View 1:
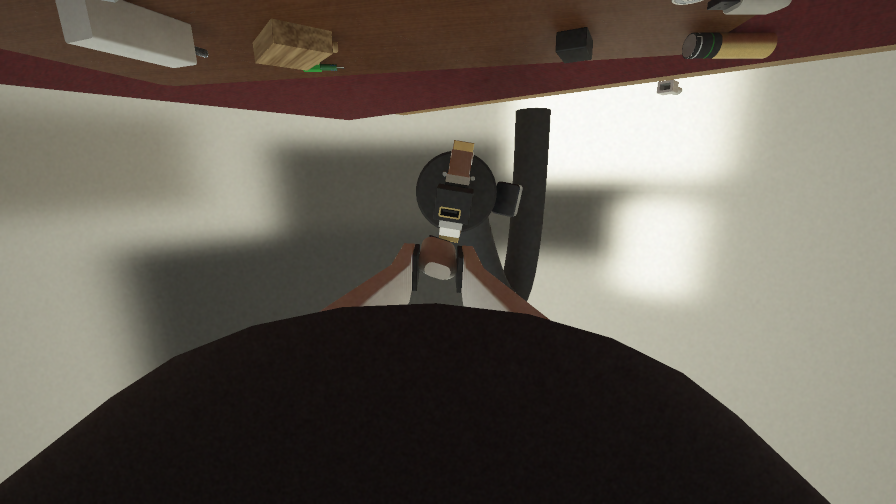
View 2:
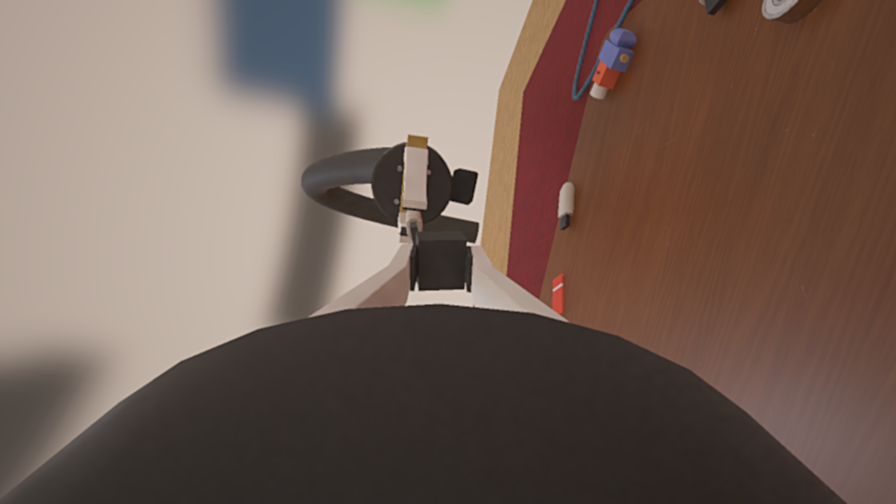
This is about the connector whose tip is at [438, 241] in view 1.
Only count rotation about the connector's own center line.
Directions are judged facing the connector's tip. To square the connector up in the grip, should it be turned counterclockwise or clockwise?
clockwise

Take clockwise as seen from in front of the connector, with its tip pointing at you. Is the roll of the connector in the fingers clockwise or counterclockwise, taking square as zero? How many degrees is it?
16° counterclockwise
